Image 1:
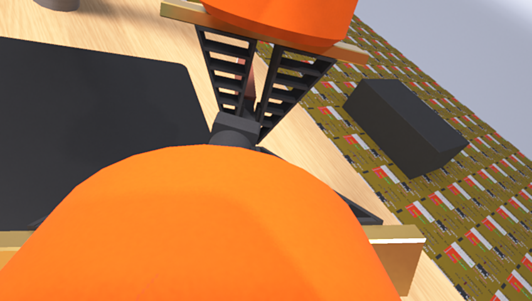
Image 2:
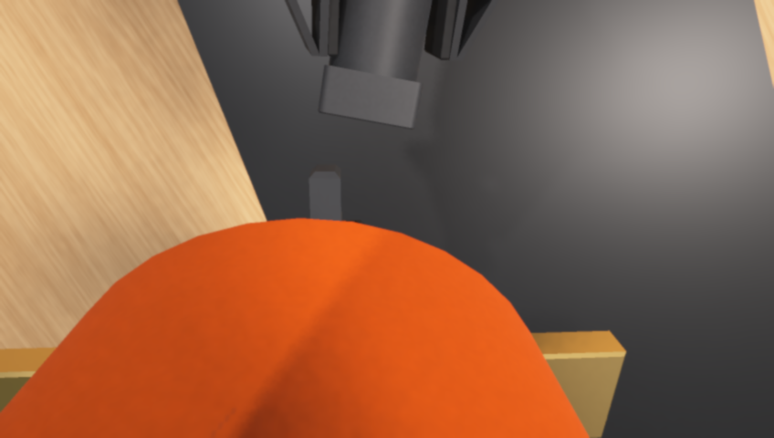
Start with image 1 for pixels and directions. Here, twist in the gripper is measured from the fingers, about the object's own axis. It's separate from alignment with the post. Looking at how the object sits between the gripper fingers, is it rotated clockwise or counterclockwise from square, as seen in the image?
Clockwise
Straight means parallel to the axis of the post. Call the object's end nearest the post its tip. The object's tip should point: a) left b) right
a
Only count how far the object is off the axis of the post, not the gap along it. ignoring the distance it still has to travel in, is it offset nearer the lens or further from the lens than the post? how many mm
nearer the lens, 14.1 mm
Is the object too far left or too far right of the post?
left
